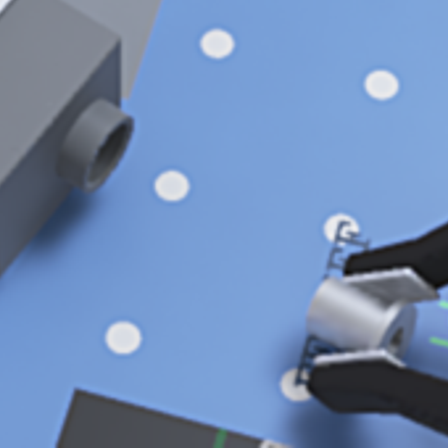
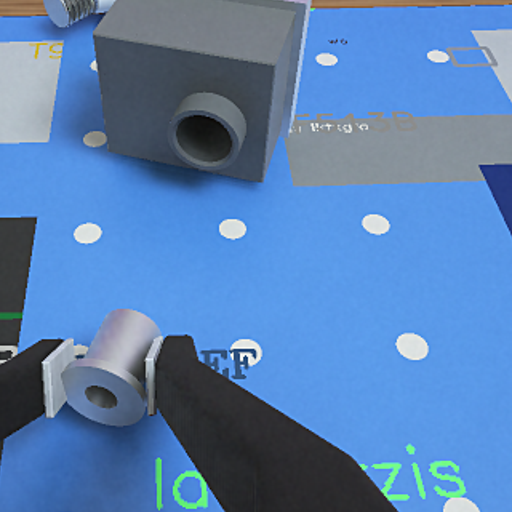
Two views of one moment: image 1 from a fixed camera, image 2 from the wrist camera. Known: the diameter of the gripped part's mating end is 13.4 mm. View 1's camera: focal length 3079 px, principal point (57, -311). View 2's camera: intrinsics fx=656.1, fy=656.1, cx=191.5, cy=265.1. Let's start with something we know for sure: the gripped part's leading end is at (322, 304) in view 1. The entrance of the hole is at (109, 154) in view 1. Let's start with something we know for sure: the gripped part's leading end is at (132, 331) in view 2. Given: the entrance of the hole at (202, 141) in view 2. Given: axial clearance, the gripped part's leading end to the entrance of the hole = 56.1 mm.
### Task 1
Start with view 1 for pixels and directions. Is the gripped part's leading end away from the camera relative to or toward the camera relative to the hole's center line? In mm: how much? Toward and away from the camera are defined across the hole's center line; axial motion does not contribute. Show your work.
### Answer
View 1: leading end at (322, 304), hole at (109, 154)
View 2: leading end at (132, 331), hole at (202, 141)
Let g be the gap along the axis, d the offset away from view 1's camera, and s the offset downward in view 1
s ≈ 3.1 mm
In view 1 it looks 55.8 mm out along the axis: 0.96 g + 0.29 d = 55.8
In view 2 it looks 2.7 mm across the axis (right is positive): 0.68 d - 0.73 s = 2.7
Solving: g = 55.9 mm, d = 7.3 mm
So: away, 7.3 mm

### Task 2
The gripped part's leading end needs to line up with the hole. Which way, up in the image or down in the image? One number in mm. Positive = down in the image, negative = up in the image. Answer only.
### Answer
-3.1

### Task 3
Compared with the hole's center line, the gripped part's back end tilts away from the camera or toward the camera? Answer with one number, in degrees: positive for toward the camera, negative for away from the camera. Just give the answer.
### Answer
8

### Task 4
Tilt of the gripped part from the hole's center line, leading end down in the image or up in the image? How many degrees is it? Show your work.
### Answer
Leading end at (322, 304)
10 mm back along its center line: (361, 324)
If it were straight, that would be at (361, 329)
The difference has a component of 3.7 px up in the image
At about 4.7 px/mm, that's 3.7 / 4.7 = 0.8 mm
Its back end leans asin(0.8 / 10) = 5° that way, so its leading end points down in the image
So: down, 5°
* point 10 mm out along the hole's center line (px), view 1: (146, 178)
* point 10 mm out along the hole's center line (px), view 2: (191, 166)
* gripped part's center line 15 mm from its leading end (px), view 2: (107, 383)
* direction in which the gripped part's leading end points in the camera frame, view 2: [0.27, -0.64, 0.72]
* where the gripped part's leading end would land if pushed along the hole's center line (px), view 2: (203, 164)
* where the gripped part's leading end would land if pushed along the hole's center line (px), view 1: (110, 172)
